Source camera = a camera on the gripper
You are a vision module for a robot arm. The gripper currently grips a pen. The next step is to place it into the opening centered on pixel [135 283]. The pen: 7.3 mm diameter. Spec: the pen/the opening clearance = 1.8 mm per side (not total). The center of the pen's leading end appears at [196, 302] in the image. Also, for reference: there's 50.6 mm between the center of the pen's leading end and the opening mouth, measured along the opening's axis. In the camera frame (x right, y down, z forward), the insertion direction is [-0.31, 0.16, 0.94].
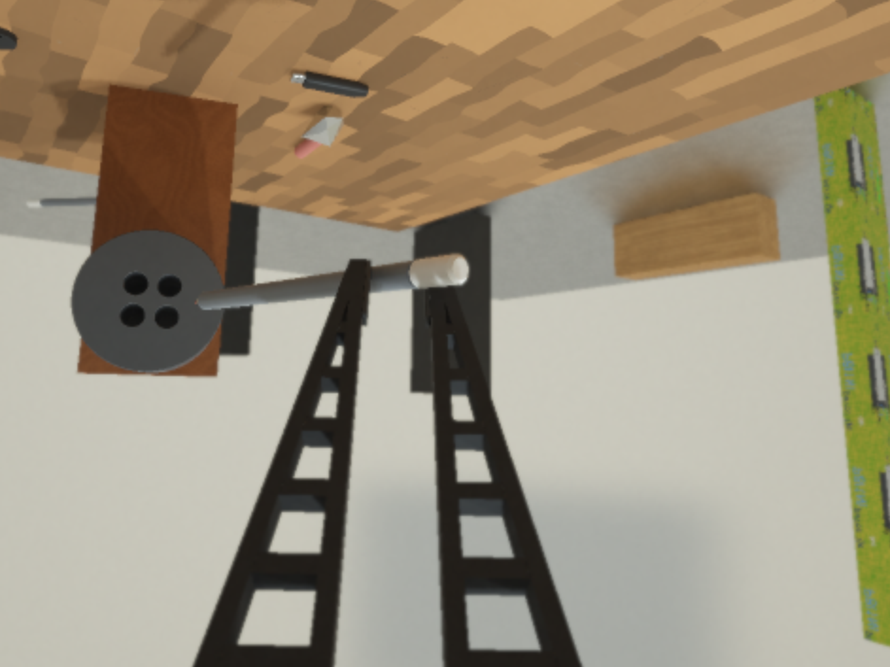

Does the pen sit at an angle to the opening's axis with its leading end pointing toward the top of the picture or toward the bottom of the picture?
Up
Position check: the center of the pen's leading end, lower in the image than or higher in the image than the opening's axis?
Lower
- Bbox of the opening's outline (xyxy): [123, 272, 148, 294]
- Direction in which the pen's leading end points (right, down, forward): [-0.65, 0.09, 0.75]
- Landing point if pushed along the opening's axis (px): [194, 314]
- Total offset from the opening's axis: 30.8 mm
